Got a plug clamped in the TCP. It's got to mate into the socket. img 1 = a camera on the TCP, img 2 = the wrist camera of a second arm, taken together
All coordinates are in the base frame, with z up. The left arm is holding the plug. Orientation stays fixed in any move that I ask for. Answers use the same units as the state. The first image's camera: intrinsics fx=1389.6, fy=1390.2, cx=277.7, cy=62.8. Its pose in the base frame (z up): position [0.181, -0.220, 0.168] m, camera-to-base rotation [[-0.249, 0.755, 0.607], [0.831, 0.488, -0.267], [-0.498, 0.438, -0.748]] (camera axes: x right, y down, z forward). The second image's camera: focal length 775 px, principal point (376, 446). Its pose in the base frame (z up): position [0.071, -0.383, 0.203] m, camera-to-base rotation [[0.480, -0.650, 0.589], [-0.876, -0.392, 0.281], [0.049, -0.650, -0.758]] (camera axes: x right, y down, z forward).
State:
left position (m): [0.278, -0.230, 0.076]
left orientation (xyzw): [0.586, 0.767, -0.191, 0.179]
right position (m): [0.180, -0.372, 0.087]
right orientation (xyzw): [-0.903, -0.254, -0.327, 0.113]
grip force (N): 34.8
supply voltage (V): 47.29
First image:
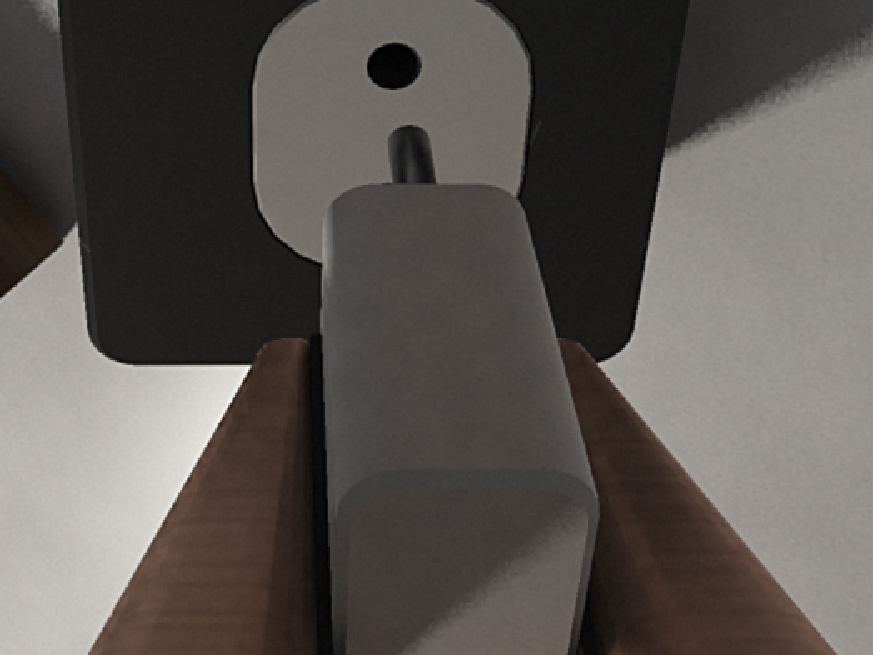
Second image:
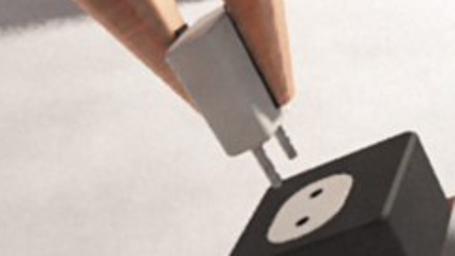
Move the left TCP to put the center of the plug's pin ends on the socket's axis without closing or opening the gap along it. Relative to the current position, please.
[0.000, 0.000, 0.000]
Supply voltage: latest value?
47.29 V
